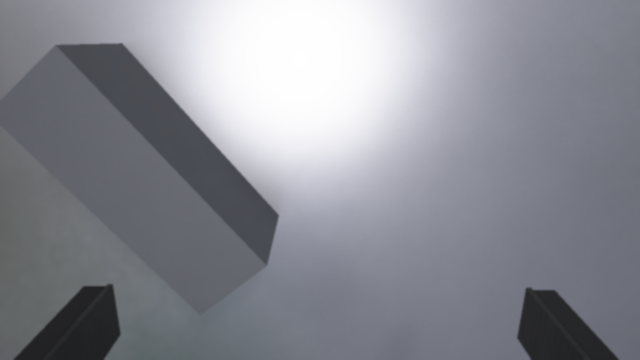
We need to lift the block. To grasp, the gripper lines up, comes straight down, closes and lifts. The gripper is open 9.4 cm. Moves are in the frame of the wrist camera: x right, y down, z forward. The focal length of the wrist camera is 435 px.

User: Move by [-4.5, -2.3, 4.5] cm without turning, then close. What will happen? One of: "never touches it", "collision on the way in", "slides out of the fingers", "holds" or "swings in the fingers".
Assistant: holds

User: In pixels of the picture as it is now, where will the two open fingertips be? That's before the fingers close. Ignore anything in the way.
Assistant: [46, 201] and [325, 203]

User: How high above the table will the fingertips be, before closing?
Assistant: 1.7 cm

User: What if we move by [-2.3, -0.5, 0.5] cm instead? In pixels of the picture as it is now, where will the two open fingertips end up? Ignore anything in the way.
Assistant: [33, 284] and [418, 288]

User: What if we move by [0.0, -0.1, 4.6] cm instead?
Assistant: [180, 266] and [458, 269]
